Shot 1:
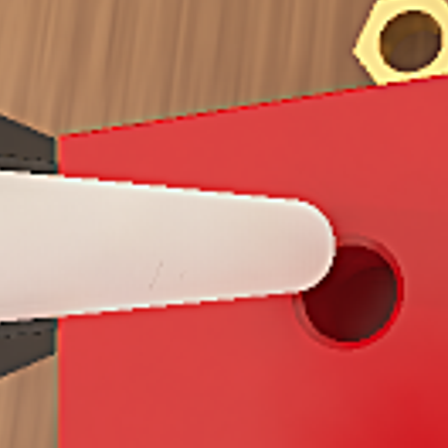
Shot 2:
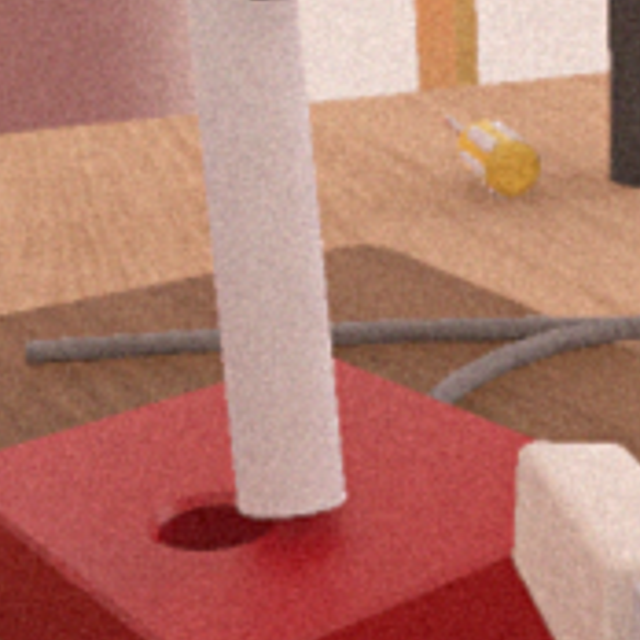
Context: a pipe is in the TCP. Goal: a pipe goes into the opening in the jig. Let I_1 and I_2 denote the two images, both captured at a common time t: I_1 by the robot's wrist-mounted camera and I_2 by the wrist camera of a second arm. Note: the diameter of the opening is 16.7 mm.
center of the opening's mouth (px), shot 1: [347, 291]
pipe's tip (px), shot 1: [292, 246]
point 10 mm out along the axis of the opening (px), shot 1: [330, 281]
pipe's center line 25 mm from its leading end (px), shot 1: [225, 246]
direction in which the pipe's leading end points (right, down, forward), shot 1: [0.34, 0.00, 0.94]
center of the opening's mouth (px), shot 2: [213, 519]
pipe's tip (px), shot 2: [291, 503]
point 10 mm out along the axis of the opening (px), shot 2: [207, 456]
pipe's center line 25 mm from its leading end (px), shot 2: [274, 329]
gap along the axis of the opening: 0.0028 m
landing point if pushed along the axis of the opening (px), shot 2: [293, 520]
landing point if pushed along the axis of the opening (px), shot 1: [297, 249]

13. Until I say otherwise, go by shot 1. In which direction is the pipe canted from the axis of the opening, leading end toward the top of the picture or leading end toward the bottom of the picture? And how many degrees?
12° up

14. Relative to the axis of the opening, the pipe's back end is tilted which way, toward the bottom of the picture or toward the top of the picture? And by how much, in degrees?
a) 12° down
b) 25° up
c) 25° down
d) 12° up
a

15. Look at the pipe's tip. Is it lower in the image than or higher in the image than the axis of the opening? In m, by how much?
0.0077 m higher

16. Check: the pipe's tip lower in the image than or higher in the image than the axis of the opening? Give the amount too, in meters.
0.0077 m higher

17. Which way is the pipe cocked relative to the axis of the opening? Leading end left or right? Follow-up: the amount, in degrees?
5° right

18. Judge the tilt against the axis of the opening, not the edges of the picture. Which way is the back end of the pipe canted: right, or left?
It's canted left.

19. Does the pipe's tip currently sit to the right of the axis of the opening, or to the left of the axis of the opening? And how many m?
0.0089 m left
